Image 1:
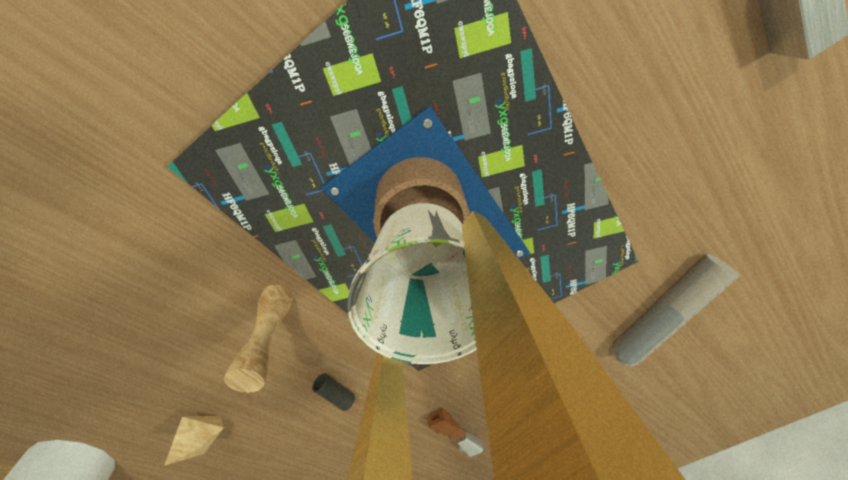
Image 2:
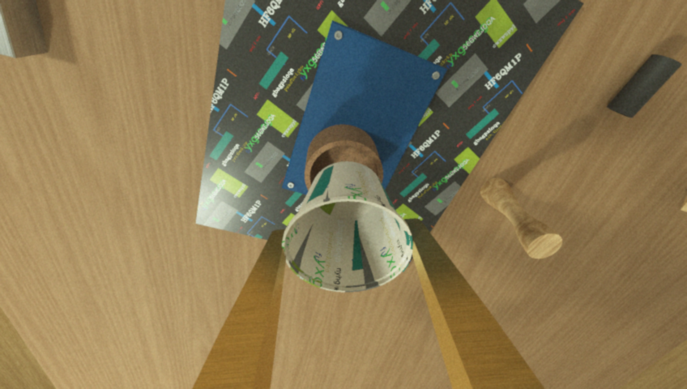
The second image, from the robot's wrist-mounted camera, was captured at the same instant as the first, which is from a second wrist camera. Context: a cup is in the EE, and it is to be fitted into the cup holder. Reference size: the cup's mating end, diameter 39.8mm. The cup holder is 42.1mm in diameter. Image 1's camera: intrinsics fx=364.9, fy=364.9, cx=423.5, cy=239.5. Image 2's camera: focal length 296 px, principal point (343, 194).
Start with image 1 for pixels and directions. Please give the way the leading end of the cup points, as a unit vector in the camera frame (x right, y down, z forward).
[-0.06, -0.51, 0.86]

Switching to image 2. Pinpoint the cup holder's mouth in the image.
(344, 177)

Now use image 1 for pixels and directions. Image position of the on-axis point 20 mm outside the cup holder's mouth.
(424, 246)

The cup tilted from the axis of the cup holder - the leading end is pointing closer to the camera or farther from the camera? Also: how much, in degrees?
Farther, 4°

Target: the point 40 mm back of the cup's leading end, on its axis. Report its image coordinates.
(428, 297)

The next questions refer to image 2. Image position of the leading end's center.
(346, 192)

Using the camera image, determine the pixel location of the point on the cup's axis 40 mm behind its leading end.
(347, 241)

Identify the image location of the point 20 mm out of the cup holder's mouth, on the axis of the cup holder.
(345, 195)

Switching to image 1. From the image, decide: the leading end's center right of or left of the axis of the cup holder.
Left

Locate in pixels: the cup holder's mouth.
(422, 223)

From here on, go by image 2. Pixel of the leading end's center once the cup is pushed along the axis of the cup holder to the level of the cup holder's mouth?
(345, 178)

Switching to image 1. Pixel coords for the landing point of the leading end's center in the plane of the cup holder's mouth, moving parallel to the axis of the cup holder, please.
(420, 223)

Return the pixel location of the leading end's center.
(422, 242)
